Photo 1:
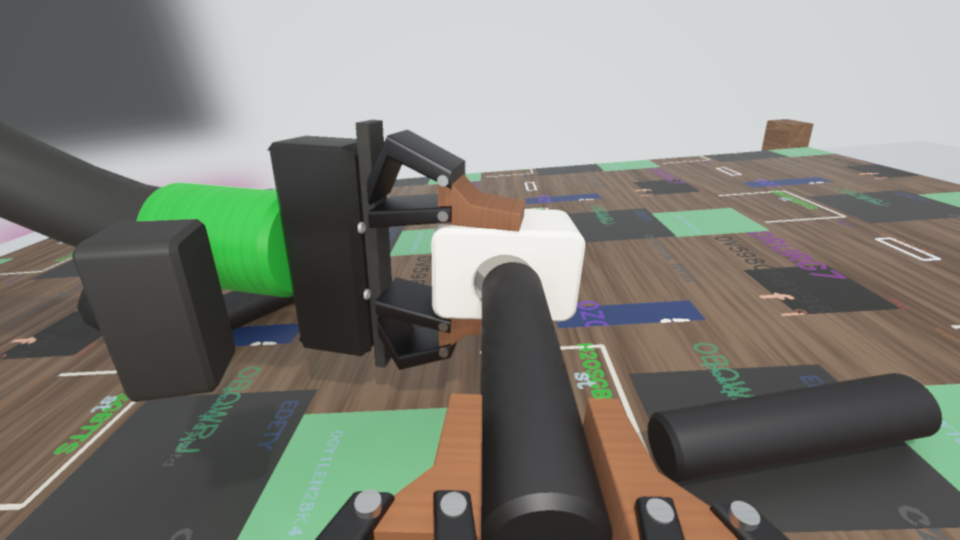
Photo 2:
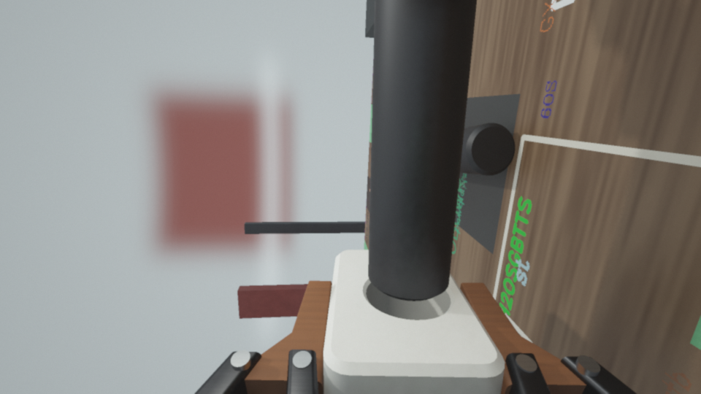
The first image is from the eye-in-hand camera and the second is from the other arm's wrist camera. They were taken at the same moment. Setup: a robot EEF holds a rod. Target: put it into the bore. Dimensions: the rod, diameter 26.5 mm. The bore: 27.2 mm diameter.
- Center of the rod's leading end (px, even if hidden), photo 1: (511, 287)
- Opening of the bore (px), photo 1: (504, 285)
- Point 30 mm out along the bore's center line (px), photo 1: (508, 320)
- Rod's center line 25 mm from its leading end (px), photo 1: (515, 317)
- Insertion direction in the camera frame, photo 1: [0.00, -0.40, 0.92]
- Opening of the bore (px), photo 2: (407, 291)
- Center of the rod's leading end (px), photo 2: (407, 281)
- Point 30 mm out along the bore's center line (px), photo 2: (412, 203)
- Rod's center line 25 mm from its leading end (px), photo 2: (411, 210)
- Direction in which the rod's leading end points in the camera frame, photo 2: [-0.01, 0.97, 0.25]
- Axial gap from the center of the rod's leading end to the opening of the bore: 2 mm
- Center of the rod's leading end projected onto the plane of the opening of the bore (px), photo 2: (406, 286)
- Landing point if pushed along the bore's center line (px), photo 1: (511, 285)
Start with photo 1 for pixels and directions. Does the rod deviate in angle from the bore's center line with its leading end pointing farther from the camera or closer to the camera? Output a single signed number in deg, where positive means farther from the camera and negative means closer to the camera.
+0.2
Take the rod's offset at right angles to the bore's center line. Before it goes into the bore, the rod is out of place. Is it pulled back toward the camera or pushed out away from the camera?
Pushed out
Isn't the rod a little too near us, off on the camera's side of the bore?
No
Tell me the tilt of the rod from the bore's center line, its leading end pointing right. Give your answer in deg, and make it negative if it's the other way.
+0.8
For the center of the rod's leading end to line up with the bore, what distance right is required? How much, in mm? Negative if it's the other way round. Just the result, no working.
-3
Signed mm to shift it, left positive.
3 mm
